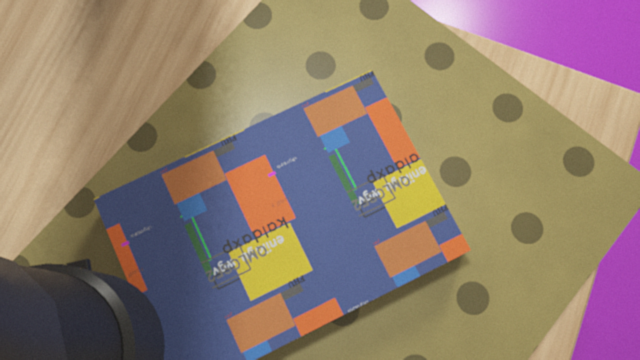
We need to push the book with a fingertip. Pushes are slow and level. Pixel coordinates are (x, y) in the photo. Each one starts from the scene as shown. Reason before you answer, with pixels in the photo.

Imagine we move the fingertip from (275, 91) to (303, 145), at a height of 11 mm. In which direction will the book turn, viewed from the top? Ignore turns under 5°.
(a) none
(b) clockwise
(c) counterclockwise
Center of mass: (281, 226)
Looking along the push, its line passes 35 mm left of the center of mass.
Pushing on the left turns it clockwise.
Answer: b

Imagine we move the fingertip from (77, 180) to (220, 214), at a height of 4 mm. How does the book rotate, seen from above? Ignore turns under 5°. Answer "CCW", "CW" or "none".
Center of mass: (281, 226)
The line of the push goes through the center of mass.
The fingertip meets that side 50° from head-on, so it slides along it, and the force ends up right of the center of mass.
That turns it counterclockwise.
Answer: CCW

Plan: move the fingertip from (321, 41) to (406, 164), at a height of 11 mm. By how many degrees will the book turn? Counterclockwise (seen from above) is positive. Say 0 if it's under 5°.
Center of mass: (281, 226)
Looking along the push, its line passes 90 mm left of the center of mass.
Pushing on the left turns it clockwise.
Answer: -29

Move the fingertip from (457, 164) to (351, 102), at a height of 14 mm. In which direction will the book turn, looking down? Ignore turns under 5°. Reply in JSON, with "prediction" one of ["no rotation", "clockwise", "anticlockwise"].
Center of mass: (281, 226)
Looking along the push, its line passes 93 mm right of the center of mass.
Pushing on the right turns it counterclockwise.
Answer: {"prediction": "anticlockwise"}

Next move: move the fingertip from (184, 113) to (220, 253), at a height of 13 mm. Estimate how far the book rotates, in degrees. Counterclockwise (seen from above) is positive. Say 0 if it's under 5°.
Center of mass: (281, 226)
Looking along the push, its line passes 41 mm right of the center of mass.
Pushing on the right turns it counterclockwise.
Answer: 29

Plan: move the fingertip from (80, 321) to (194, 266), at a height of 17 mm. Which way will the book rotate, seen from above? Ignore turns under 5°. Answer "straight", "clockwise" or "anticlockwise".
Center of mass: (281, 226)
The line of the push goes through the center of mass.
That leaves almost no lever to turn it.
Answer: straight

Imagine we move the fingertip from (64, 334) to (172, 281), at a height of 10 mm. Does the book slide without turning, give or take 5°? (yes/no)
Center of mass: (281, 226)
Looking along the push, its line passes 1 mm right of the center of mass.
That leaves almost no lever to turn it.
Answer: yes
